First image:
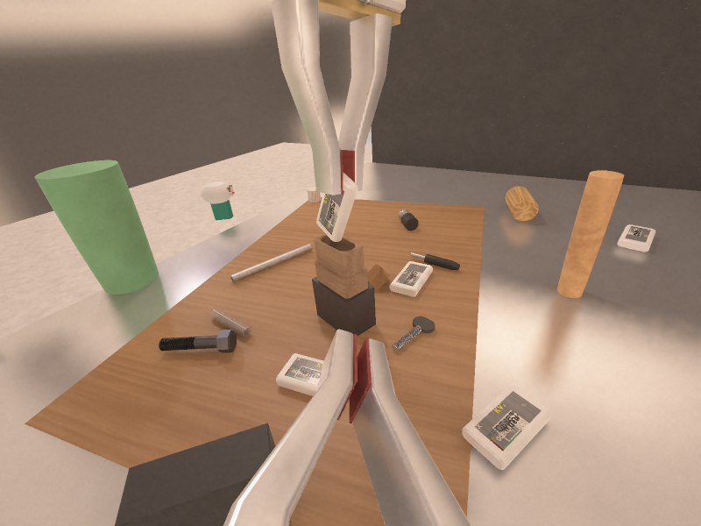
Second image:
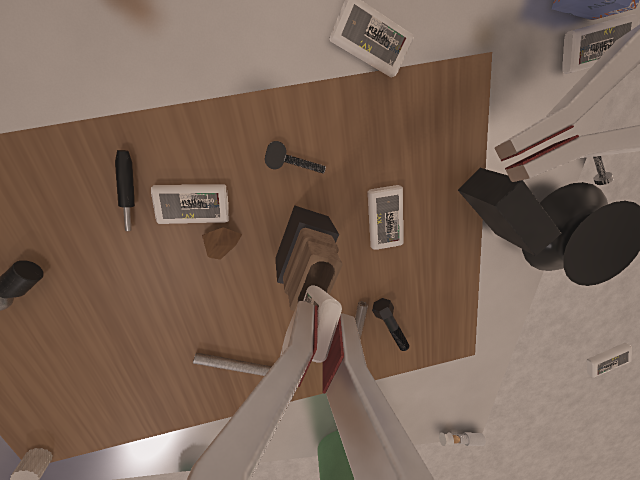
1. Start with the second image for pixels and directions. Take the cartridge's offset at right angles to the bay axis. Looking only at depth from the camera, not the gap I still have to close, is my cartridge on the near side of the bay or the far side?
It's on the far side.
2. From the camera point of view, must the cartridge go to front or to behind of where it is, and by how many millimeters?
To front, 9.5 mm
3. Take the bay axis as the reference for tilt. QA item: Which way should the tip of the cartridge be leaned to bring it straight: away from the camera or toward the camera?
The tip should be leaned 22.5° toward the camera.
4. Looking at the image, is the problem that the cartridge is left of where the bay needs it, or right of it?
It's left of it.
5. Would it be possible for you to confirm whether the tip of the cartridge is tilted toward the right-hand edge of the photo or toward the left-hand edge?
It is tilted toward the left-hand edge.
